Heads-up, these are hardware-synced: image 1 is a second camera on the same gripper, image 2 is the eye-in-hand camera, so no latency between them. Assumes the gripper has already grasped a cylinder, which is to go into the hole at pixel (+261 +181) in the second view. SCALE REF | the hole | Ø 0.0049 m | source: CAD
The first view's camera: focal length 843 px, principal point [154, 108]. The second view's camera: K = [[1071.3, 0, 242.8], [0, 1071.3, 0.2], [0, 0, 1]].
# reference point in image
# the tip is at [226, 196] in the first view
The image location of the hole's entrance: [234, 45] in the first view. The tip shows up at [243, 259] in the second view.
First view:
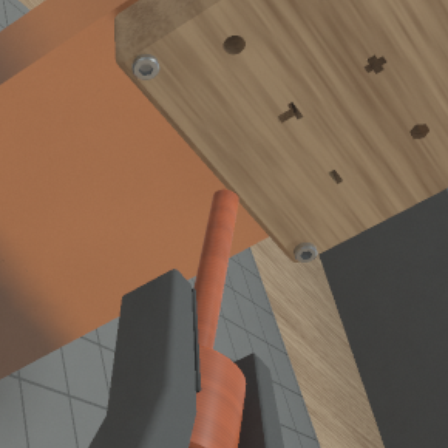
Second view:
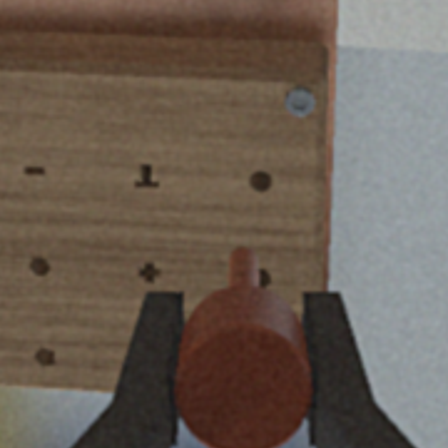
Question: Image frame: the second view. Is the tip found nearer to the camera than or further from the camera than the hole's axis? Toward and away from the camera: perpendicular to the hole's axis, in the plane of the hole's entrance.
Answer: Nearer
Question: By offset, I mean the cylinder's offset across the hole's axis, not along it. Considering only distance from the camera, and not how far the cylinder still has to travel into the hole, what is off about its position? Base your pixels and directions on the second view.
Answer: It is too close to the camera
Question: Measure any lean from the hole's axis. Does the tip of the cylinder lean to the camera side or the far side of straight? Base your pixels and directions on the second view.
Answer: It leans to the far side, by 15°.
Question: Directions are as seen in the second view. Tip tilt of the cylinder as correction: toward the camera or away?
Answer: As correction, the tip should be tilted 15° toward the camera.
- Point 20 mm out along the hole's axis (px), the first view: [248, 97]
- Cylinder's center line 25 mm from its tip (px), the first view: [204, 311]
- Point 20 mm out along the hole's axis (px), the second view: [253, 231]
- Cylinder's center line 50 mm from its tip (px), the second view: [243, 388]
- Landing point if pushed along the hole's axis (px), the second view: [262, 143]
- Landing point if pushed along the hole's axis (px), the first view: [200, 64]
